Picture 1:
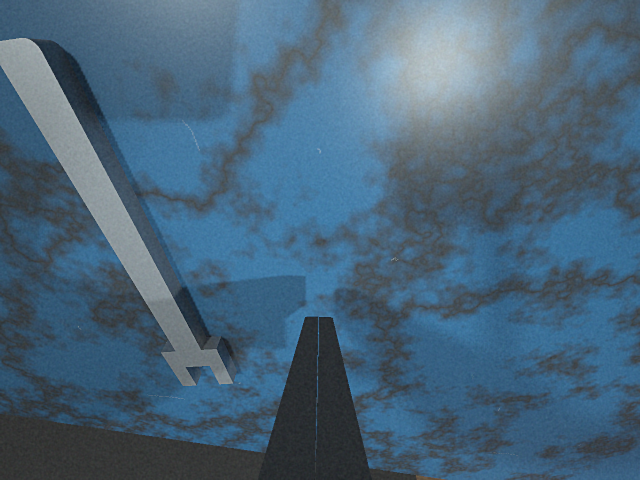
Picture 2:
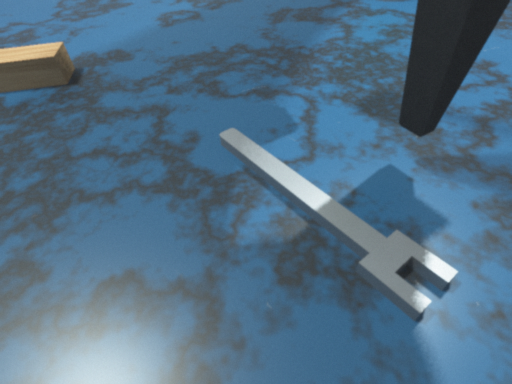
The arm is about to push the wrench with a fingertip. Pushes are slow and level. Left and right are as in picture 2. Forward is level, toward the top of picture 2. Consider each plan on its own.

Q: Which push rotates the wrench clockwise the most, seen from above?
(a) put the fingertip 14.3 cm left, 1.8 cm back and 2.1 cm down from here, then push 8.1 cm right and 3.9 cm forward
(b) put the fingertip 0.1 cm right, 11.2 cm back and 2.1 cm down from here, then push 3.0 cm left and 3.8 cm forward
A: (a)

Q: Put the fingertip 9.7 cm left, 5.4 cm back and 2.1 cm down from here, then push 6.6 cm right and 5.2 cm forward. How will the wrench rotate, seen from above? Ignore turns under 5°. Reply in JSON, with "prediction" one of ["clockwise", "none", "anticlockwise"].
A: {"prediction": "clockwise"}
